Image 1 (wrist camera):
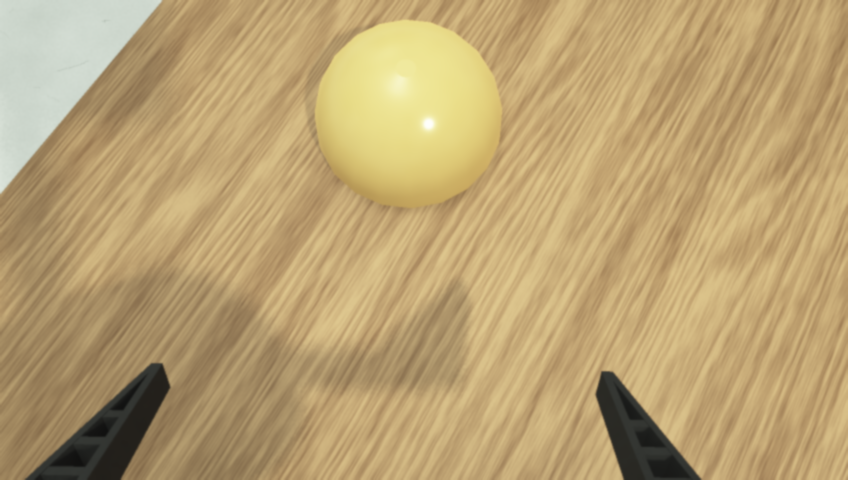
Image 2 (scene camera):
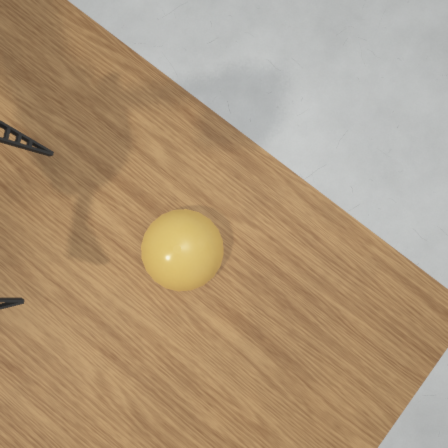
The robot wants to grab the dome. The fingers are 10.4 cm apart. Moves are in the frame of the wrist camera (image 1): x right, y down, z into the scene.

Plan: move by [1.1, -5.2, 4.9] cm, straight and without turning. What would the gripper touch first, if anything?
Nothing

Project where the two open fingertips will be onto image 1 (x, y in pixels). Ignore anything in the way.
[272, 181] and [582, 186]

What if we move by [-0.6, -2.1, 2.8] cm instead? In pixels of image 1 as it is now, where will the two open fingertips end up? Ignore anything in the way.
[193, 279] and [544, 285]

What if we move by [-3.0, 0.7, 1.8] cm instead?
[92, 384] and [468, 390]

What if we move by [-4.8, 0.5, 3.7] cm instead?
[72, 361] and [404, 367]

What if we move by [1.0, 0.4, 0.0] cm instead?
[206, 393] and [638, 401]

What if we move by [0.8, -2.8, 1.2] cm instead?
[219, 257] and [611, 264]
